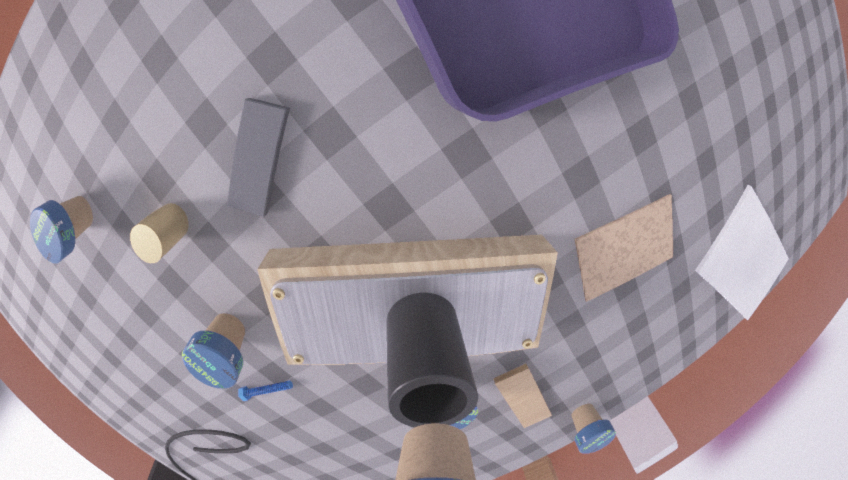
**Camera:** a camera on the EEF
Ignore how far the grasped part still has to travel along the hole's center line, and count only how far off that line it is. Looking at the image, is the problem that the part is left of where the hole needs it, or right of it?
It's left of it.
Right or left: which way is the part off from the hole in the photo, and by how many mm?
Left, 1.2 mm
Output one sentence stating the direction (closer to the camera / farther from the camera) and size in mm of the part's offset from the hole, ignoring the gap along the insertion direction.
The part is 1.9 mm closer to the camera.
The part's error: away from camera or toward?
Toward the camera.
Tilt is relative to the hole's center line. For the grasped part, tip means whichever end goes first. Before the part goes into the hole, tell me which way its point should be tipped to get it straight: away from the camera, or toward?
Toward
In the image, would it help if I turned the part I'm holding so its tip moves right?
No
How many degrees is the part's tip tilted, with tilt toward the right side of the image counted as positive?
6.3°
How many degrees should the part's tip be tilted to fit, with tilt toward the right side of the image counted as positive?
-6.3°
